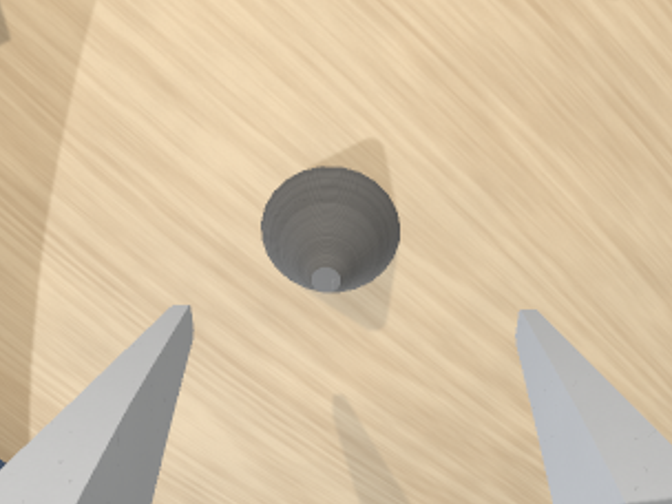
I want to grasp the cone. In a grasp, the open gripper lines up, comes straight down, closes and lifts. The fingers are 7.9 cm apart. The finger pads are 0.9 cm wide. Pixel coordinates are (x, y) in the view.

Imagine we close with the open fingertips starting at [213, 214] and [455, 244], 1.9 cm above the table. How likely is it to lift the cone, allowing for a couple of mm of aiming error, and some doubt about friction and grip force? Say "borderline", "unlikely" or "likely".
borderline
